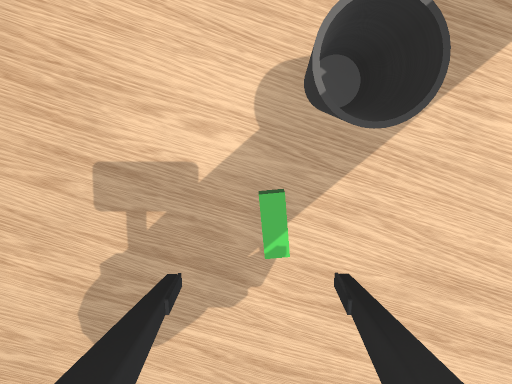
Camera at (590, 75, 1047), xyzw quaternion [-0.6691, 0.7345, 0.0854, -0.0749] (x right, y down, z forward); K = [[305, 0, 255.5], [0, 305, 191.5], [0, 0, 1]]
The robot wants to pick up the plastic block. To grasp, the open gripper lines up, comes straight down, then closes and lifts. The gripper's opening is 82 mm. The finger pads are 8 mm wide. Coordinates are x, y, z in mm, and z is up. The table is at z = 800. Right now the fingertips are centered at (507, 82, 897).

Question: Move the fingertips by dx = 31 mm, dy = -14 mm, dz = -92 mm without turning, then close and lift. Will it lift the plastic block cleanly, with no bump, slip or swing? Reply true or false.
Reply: false
